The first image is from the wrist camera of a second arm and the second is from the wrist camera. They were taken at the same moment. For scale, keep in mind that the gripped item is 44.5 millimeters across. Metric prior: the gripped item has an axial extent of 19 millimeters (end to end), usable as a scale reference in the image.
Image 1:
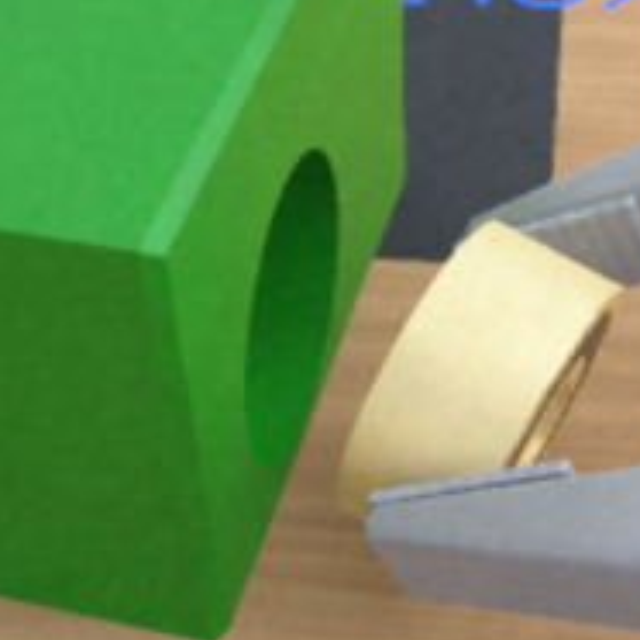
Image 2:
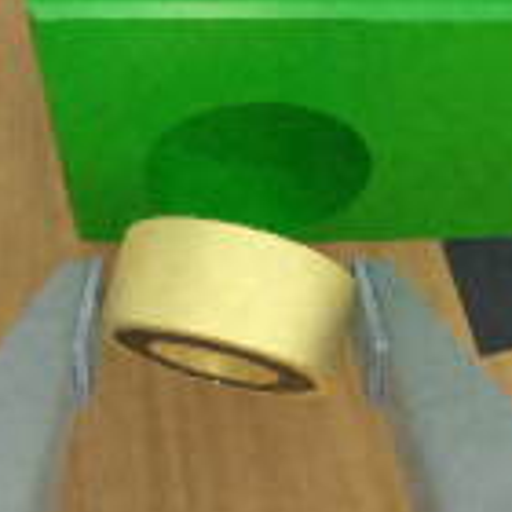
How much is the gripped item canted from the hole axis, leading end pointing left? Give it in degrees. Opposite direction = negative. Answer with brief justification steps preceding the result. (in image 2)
Leading end at (240,267)
10 mm back along its center line: (226,317)
If it were straight, that would be at (241,315)
The difference has a component of 14.6 px left
At about 5.51 px/mm, that's 14.6 / 5.51 = 2.6 mm
Its tail end leans asin(2.6 / 10) = 15° that way, so its leading end points right
Final answer: -15

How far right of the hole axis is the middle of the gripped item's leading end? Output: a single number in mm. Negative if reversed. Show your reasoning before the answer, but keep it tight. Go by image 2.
Leading end at (240,267), hole at (258,176)
Gap along the axis ≈ 19.1 mm
Pushed straight in, it lands at (238,184)
Its miss has a component of 20.2 px left
Scale that way ≈ 5.03 px/mm
Offset = 20.2 / 5.03 = 4.0 mm
Final answer: -4.0

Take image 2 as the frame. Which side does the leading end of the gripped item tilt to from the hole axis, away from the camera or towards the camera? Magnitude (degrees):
11° towards

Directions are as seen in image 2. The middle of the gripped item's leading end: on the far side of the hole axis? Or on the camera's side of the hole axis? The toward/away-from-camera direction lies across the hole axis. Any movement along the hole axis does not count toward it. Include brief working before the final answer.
Image 2: leading end at (240,267), hole at (258,176)
Image 1: leading end at (420,367), hole at (295,311)
Let g be the gap along the axis, d the offset away from image 2's camera, and s the offset to the right in image 2
s ≈ -4.0 mm
In image 2 it looks 17.1 mm out along the axis: 0.82 g + 0.58 d + 0.01 s = 17.1
In image 1 it looks 4.8 mm across the axis (down is positive): 0.66 d - 0.75 s = 4.8
Solving: g = 19.0 mm, d = 2.7 mm
Final answer: far side
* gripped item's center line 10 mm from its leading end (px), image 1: (482,402)
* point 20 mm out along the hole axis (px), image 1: (433,334)
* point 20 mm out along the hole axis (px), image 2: (261,264)
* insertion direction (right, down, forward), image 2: [0.00, -0.73, 0.69]
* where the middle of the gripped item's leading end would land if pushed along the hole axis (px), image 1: (288,344)
